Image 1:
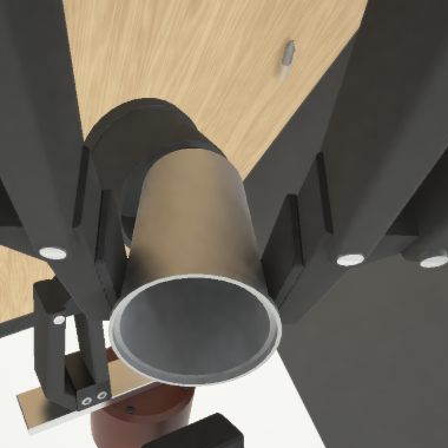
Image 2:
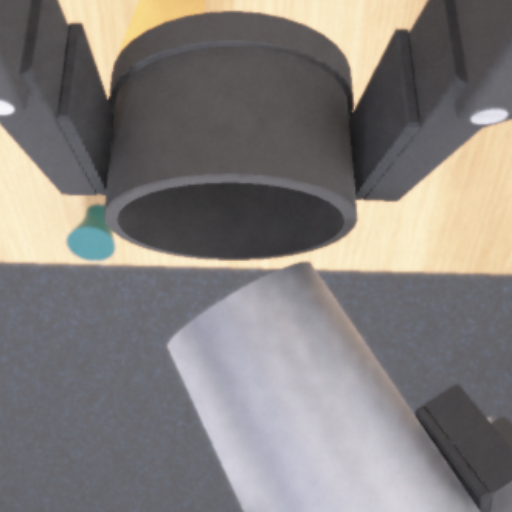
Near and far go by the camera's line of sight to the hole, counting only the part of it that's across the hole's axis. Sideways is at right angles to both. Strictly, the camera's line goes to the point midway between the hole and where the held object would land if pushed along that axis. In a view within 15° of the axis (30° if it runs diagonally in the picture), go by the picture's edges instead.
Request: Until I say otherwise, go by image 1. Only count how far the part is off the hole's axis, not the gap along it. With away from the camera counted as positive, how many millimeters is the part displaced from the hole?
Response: -11 mm
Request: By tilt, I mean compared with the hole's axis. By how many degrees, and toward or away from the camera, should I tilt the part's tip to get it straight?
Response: 21 degrees, toward the camera.
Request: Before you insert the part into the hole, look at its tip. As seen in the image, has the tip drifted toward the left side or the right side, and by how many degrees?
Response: The right side, 22 degrees
